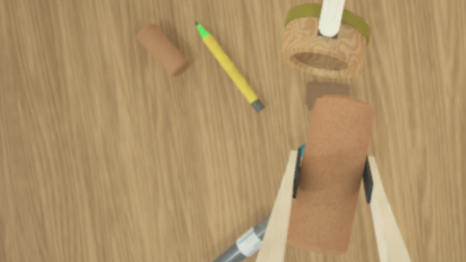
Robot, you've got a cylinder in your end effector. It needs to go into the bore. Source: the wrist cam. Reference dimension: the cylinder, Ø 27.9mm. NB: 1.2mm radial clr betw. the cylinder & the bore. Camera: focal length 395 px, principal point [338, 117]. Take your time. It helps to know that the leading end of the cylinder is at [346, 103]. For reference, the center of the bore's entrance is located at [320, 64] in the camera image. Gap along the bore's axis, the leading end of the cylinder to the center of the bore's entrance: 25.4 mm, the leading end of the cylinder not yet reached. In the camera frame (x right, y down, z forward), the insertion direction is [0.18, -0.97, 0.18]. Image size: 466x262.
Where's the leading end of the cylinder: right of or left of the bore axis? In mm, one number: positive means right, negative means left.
+16.2
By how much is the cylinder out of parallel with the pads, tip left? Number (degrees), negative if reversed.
-8
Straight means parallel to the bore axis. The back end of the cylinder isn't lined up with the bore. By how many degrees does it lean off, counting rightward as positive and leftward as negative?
-2°
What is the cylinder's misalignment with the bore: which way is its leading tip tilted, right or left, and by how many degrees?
Right, 2 degrees
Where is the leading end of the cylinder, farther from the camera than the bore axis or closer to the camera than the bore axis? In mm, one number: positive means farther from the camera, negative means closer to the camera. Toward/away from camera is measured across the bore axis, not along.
-29.6
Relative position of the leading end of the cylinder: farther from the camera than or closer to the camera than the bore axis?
closer
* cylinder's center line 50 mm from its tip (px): [322, 211]
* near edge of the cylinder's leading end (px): [348, 96]
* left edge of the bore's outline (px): [293, 59]
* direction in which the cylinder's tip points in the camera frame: [0.21, -0.95, 0.21]
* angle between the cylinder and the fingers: 57 degrees
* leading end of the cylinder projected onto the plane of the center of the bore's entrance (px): [355, 51]
